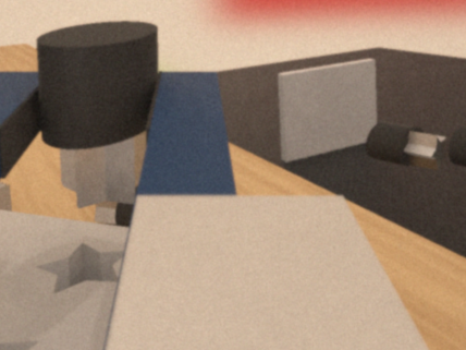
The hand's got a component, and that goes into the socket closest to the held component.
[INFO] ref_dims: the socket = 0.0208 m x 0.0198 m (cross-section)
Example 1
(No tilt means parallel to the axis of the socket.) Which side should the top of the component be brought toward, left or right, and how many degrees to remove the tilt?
Left, 2°
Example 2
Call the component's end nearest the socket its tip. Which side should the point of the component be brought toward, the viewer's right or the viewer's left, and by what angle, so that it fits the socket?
The viewer's right, 2°
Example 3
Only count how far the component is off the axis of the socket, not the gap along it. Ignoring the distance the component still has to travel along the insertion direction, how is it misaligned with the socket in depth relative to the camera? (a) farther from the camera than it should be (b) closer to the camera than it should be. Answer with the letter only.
a
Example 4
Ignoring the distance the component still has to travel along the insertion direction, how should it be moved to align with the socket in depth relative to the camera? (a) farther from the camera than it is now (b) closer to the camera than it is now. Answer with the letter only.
b
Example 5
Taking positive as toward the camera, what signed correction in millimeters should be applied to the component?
+8 mm
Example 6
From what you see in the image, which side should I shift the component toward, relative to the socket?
The left
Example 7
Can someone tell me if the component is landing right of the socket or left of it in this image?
It's landing right of it.
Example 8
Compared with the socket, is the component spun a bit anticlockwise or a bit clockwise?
clockwise
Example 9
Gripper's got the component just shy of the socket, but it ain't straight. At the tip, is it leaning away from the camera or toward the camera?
Away
